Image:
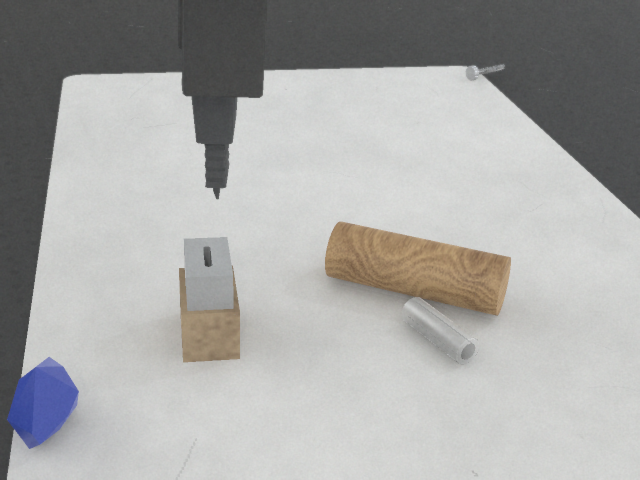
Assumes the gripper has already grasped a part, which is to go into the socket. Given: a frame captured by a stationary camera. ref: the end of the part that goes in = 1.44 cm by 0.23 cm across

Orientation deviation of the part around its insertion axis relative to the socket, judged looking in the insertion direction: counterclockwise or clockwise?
clockwise

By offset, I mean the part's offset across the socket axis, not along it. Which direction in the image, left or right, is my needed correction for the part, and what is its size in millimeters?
Left, 4 mm

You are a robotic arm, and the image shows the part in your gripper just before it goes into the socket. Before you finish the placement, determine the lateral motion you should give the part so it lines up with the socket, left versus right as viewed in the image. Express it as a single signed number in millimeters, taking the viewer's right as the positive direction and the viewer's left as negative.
-4 mm

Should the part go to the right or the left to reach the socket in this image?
The left

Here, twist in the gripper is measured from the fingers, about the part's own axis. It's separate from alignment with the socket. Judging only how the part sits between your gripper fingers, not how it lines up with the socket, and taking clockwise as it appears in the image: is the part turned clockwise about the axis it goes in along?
Yes

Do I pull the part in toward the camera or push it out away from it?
Pull it in toward the camera, 4 mm.

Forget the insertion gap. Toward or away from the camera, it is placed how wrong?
Too far away from the camera

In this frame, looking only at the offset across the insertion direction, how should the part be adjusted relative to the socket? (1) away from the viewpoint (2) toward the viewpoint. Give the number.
2
